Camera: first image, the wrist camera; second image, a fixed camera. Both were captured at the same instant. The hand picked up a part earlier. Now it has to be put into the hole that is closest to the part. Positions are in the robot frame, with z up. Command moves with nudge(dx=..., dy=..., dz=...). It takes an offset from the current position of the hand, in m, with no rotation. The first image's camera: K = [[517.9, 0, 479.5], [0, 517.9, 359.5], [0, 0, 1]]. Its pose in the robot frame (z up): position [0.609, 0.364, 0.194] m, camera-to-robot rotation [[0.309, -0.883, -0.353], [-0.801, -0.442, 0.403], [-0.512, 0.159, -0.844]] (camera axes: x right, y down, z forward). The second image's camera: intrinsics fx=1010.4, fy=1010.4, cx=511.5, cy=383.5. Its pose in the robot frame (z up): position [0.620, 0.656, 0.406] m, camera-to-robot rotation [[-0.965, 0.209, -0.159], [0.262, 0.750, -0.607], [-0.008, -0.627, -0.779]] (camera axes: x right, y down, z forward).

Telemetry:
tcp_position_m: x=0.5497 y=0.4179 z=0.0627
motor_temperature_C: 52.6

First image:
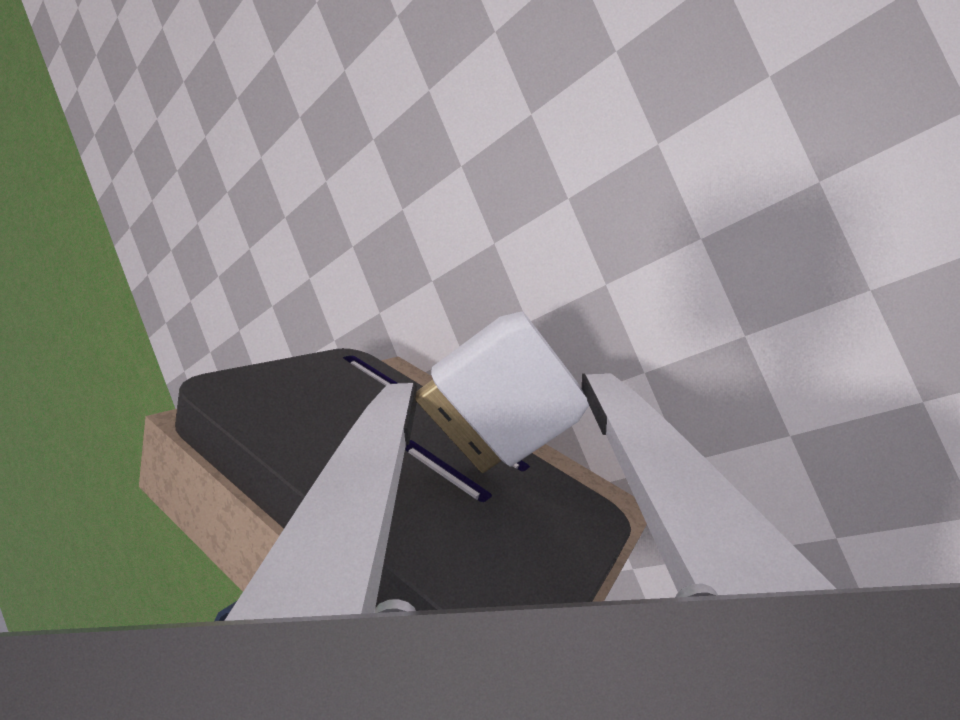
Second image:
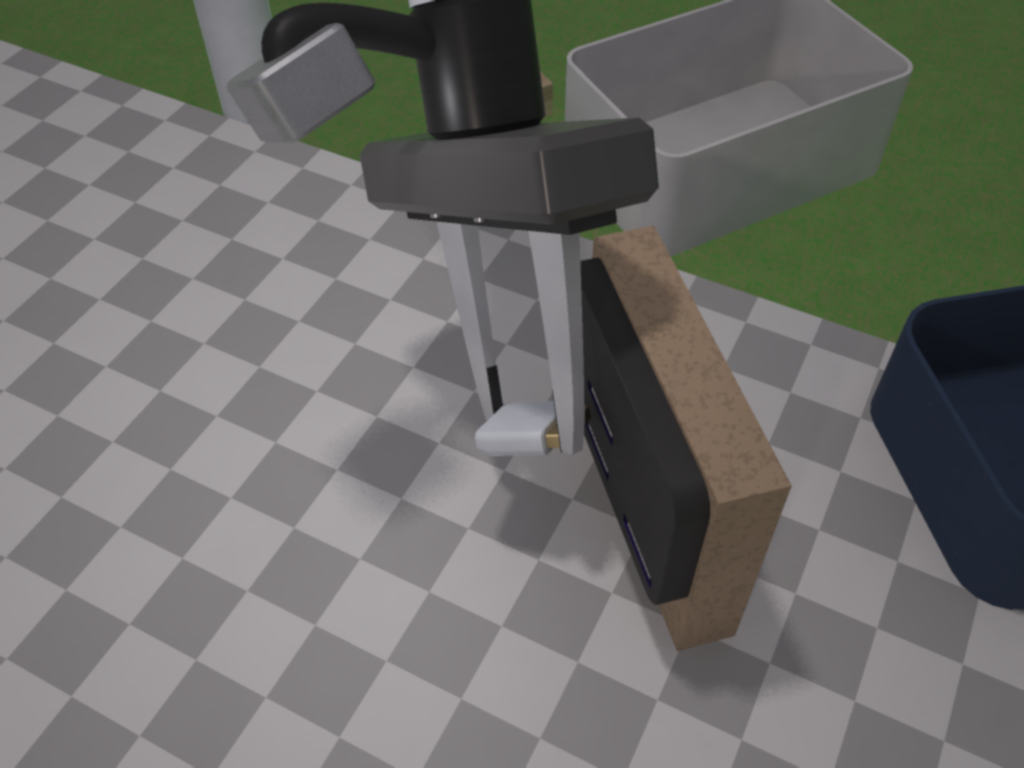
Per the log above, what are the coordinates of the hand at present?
x=0.5497 y=0.4179 z=0.0627
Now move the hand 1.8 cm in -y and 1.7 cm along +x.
nudge(dx=0.0170, dy=-0.0180, dz=0.0000)
